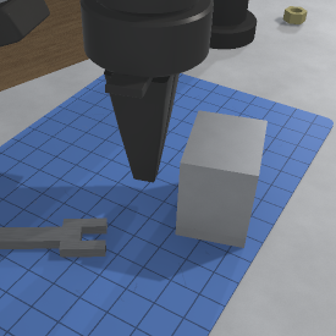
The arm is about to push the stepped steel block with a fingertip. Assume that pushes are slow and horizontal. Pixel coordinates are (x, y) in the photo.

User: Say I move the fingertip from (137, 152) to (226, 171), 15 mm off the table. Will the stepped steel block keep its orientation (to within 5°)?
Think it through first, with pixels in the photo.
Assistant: In the photo, it goes mostly right.
The center of mass is at (222, 173). Projected to the push's height, it's at (220, 187).
The push's line passes above the center of mass.
Pushing right, above the center of mass, turns it clockwise.
Answer: No.
